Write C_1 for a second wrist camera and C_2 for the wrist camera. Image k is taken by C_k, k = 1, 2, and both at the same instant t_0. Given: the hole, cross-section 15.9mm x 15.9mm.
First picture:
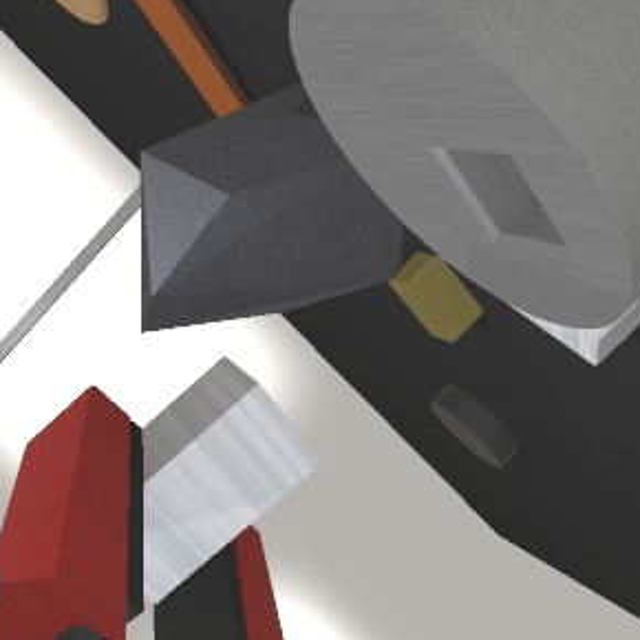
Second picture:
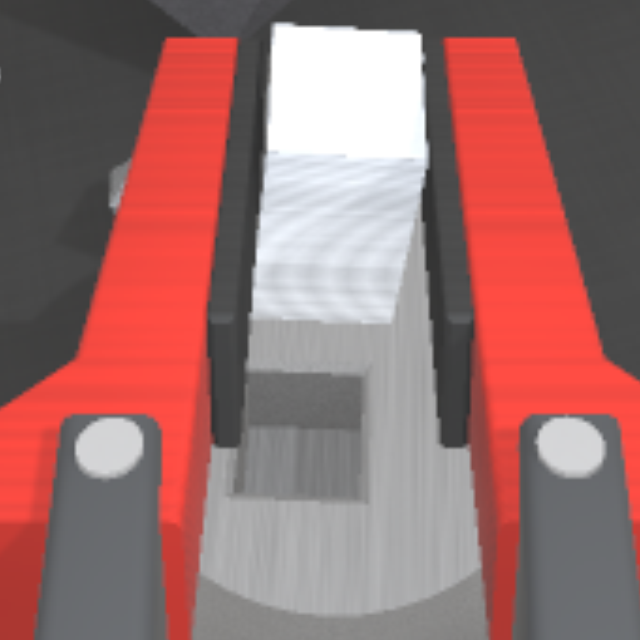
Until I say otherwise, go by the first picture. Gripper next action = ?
Swing the gripped part's back end 5 degrees right and 3 degrees to the far side, pivoting on its tip. Turn it 2 degrees clockwise, as seen from its back end. Shift the gripped part 3 mm right and 1 mm to the far side. Then slide it straight in.
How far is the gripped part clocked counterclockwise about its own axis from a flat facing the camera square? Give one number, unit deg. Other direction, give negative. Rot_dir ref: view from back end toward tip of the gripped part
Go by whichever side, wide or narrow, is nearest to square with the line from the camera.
-26
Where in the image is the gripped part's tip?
(272, 407)
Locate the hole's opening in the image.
(500, 203)
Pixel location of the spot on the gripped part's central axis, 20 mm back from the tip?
(164, 500)
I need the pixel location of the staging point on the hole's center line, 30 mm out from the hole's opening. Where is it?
(337, 368)
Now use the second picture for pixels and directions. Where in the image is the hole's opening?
(300, 428)
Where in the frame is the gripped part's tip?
(321, 257)
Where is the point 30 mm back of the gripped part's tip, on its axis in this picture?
(347, 88)
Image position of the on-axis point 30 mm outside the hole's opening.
(295, 305)
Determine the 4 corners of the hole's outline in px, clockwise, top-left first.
(244, 366), (363, 370), (359, 494), (232, 489)
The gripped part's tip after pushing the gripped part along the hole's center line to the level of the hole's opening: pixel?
(324, 428)
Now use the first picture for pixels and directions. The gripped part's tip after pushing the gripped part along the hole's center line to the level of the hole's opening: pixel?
(489, 185)
